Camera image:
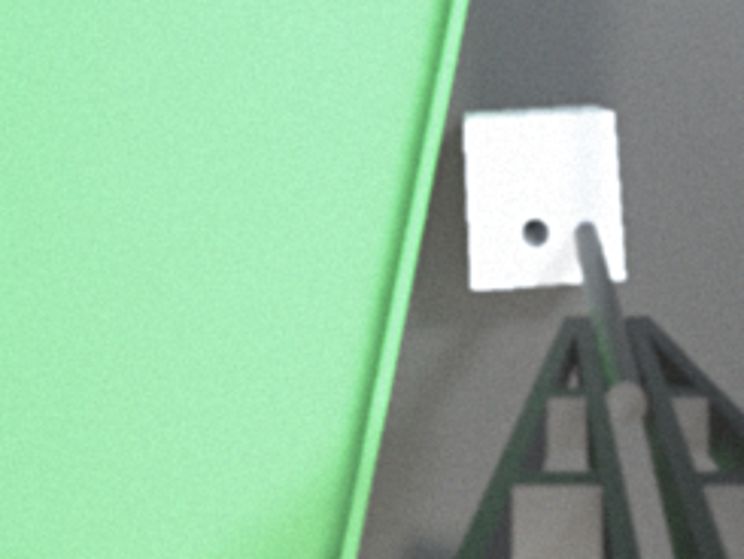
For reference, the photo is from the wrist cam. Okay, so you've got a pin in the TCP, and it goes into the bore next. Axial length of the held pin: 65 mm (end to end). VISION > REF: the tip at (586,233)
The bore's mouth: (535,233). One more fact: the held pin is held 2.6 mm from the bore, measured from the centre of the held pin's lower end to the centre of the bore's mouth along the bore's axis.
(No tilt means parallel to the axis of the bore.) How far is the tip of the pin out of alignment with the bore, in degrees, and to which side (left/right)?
3 degrees, right

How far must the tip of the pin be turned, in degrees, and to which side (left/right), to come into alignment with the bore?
3 degrees, left

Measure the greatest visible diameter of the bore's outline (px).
32

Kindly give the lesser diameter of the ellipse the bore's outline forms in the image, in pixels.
30

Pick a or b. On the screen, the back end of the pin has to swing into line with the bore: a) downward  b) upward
b

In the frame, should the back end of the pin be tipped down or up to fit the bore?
up

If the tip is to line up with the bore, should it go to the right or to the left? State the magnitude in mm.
10.0 mm left

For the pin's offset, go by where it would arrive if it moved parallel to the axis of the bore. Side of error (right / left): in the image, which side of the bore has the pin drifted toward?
Right

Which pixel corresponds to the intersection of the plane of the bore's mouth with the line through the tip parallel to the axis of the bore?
(584,231)

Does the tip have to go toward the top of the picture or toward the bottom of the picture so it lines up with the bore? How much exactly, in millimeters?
0.2 mm down
